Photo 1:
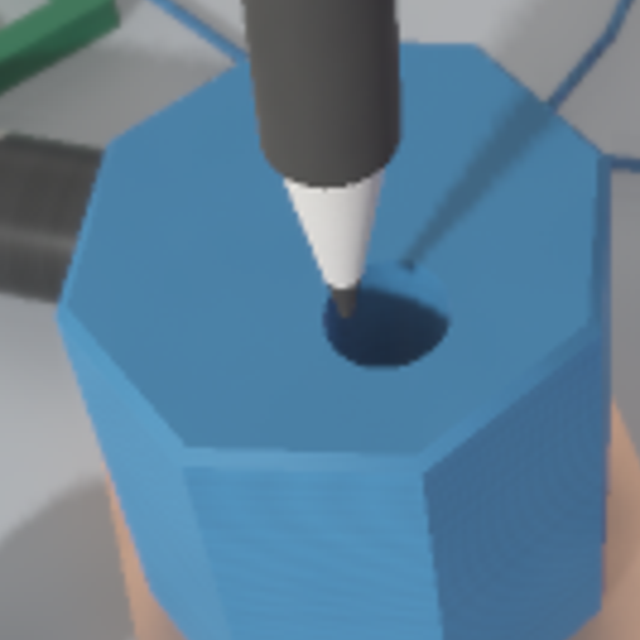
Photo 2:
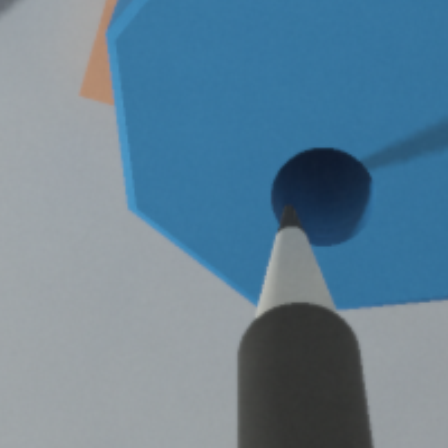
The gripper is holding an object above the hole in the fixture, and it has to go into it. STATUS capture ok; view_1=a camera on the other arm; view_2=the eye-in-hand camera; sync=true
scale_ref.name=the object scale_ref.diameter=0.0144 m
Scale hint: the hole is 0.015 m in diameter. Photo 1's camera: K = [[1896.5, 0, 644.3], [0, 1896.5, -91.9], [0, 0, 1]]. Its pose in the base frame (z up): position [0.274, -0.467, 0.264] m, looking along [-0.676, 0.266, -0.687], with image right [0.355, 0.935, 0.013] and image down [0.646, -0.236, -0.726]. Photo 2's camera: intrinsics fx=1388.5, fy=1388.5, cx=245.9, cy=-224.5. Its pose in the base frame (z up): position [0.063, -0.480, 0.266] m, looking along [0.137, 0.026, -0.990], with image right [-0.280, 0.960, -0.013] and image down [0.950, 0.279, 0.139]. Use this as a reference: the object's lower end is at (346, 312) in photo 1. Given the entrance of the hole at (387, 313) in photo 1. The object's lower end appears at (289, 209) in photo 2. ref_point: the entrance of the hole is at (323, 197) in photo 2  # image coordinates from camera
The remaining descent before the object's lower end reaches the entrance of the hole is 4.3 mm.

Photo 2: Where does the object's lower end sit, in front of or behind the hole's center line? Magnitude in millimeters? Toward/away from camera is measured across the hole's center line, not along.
In front, 1 mm

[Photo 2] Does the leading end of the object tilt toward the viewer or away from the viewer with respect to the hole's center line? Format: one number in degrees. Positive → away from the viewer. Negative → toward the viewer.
-4

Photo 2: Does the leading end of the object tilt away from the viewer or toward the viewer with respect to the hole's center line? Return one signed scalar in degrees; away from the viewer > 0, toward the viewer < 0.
-4

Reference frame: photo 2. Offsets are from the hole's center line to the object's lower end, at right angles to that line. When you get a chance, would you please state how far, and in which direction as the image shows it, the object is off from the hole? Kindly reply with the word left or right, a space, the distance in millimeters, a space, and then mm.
left 5 mm

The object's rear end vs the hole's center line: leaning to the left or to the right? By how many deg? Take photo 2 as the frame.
Right, 1 deg
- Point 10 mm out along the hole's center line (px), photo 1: (380, 262)
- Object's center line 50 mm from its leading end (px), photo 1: (322, 28)
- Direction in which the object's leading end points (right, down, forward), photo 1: [-0.07, 0.69, 0.72]
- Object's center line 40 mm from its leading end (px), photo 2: (301, 390)
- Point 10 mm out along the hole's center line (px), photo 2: (326, 229)
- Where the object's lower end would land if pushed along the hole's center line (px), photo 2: (288, 195)
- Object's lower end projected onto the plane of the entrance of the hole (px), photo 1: (350, 334)

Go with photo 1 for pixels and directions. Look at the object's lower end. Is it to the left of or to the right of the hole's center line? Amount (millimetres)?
Left, 5 mm
